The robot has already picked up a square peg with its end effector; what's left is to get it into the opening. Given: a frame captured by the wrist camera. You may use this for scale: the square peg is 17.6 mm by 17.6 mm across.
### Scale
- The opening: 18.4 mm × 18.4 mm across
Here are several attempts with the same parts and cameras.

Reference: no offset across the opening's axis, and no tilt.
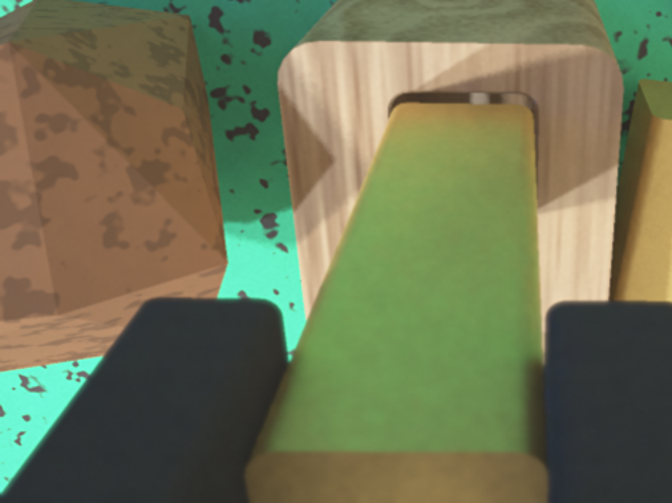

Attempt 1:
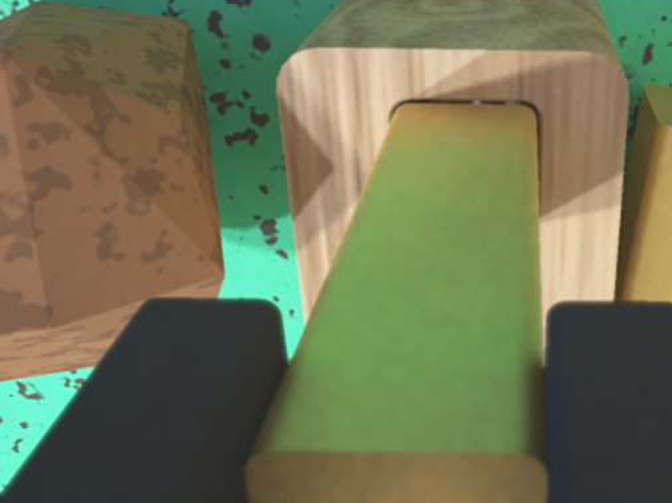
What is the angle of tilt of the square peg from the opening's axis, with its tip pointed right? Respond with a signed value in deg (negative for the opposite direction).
0
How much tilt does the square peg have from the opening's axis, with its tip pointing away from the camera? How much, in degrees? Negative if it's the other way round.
0
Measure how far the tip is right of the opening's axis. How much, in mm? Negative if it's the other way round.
-0.1
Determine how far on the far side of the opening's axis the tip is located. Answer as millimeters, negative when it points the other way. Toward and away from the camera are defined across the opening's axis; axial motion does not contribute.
-0.1
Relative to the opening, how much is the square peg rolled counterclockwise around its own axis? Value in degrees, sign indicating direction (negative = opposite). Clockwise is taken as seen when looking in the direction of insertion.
0
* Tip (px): (465, 168)

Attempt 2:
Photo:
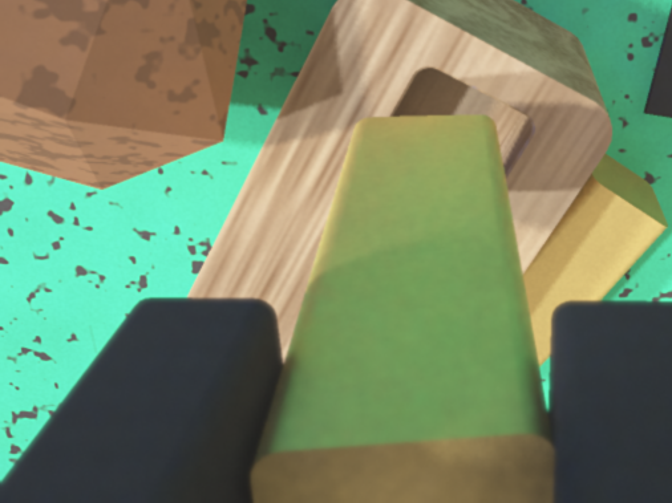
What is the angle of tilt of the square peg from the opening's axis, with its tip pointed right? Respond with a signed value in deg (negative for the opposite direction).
-3
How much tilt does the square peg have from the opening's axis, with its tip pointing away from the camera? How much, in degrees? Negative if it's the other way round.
2
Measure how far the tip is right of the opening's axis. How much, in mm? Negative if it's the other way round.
-2.3
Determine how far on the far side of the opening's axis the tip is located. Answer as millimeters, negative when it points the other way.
-0.3
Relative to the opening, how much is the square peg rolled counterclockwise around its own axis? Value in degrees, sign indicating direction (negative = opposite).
29
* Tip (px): (427, 180)

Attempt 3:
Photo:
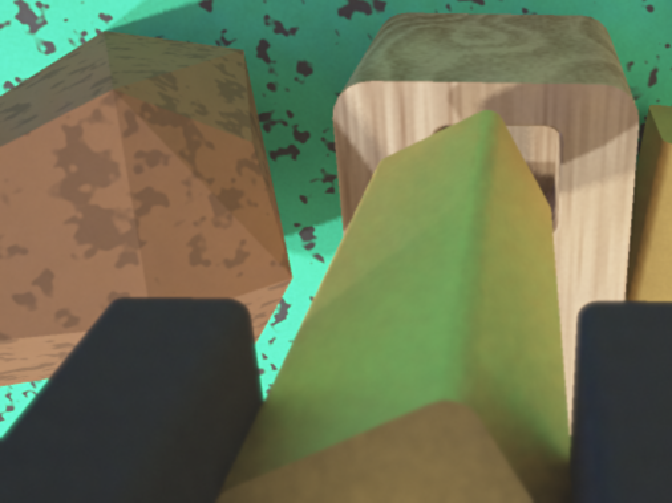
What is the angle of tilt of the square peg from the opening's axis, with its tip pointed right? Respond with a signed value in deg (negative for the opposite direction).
1
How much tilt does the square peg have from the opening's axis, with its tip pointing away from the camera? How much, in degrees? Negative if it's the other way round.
5
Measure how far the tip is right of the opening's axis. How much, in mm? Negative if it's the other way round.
-4.2
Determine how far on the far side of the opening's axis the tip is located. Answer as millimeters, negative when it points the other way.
-4.8
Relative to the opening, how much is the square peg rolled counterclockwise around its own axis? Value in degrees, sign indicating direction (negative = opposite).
28
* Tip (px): (465, 192)

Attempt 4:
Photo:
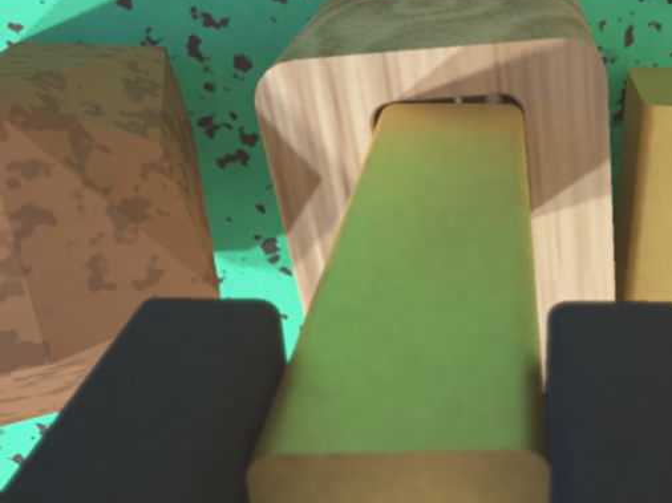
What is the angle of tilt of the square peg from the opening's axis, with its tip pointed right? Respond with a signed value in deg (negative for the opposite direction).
0
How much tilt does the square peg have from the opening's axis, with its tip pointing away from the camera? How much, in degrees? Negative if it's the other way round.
0
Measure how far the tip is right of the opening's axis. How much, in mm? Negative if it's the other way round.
0.0
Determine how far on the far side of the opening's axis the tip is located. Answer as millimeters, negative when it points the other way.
0.1
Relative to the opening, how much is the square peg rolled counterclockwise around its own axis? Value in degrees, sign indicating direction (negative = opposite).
-5
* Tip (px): (453, 167)
